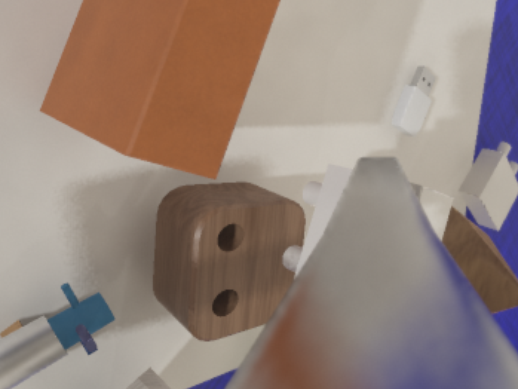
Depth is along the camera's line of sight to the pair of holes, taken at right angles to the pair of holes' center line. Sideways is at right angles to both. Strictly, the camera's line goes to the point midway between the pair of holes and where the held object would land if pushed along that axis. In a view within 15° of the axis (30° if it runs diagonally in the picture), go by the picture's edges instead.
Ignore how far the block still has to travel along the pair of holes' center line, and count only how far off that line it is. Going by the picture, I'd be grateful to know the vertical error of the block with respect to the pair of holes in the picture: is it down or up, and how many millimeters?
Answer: Up, 23.5 mm
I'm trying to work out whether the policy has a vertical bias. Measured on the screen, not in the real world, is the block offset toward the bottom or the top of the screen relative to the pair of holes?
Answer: Top
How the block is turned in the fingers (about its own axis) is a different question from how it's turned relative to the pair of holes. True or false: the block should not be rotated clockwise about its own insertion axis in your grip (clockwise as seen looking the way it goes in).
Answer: True
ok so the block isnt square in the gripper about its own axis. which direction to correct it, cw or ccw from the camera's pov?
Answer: ccw
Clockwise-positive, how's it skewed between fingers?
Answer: +26°
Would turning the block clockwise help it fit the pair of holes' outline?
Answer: No.
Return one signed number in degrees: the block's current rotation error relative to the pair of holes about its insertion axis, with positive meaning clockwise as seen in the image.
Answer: 16
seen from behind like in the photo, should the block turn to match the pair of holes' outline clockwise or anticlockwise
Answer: anticlockwise
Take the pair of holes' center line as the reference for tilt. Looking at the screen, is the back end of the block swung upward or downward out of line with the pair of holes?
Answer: upward
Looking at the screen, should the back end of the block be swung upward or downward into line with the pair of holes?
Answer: downward
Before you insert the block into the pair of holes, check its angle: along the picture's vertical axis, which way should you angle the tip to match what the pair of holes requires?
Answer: Up
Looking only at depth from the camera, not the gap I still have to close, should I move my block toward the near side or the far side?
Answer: Toward the near side.
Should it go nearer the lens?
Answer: Yes
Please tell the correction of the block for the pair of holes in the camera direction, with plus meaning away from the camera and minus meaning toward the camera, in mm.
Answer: -7.6 mm
